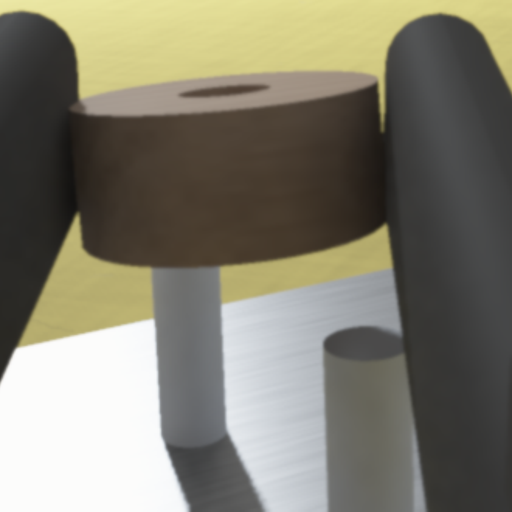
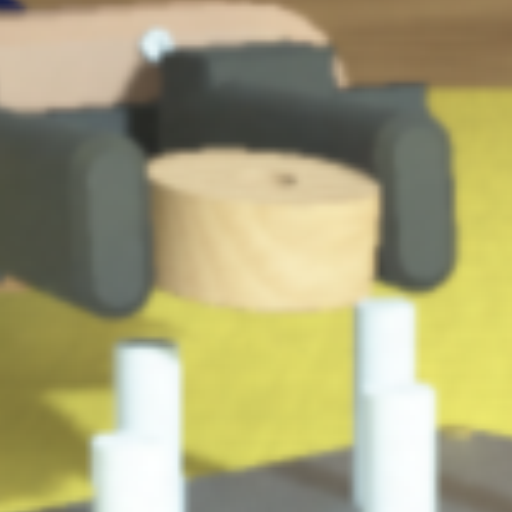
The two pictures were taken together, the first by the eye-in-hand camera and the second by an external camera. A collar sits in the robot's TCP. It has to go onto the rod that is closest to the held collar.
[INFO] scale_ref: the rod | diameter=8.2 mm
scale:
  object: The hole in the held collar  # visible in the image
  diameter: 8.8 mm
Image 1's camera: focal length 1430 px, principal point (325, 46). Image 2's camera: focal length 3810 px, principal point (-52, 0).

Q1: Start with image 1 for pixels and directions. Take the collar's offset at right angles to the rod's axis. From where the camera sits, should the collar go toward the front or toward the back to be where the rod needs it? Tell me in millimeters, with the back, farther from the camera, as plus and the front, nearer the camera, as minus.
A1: -8 mm
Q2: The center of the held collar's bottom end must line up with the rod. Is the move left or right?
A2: Right
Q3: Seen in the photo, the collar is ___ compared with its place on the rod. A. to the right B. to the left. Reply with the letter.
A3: B
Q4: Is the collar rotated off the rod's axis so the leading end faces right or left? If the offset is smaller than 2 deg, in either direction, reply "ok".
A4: Right
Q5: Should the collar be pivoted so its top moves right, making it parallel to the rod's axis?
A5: Yes
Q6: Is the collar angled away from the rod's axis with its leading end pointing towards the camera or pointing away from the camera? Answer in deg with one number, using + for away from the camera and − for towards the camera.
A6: -6
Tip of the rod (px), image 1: (367, 342)
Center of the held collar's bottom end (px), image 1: (236, 230)
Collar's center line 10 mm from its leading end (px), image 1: (227, 126)
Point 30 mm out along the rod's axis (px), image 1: (359, 19)
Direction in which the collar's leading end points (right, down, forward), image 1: [0.08, 0.99, 0.09]
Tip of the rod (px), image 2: (147, 343)
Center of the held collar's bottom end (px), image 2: (254, 282)
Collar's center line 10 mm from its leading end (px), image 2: (260, 204)
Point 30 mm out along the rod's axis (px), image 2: (145, 109)
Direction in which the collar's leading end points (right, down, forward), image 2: [-0.06, 0.98, 0.18]
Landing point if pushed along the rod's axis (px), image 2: (255, 349)
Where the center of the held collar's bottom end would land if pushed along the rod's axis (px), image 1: (240, 315)
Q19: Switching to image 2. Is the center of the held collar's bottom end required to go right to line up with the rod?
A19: No
